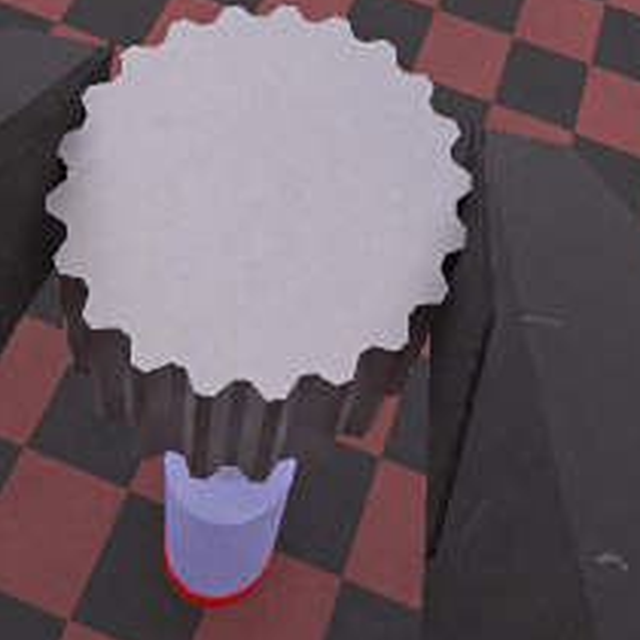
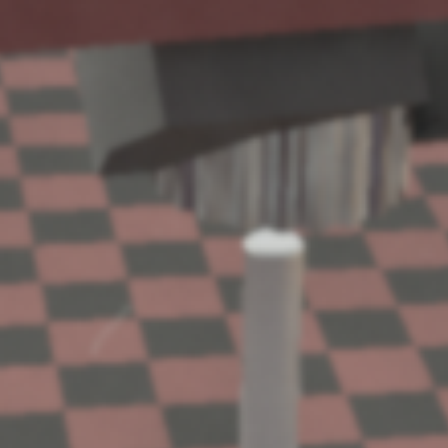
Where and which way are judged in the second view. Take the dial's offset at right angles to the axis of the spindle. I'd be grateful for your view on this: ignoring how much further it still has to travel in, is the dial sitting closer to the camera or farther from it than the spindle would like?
closer
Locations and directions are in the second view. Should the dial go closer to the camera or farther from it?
Farther
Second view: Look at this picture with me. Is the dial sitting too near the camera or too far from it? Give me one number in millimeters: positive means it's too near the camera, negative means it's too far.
+1 mm
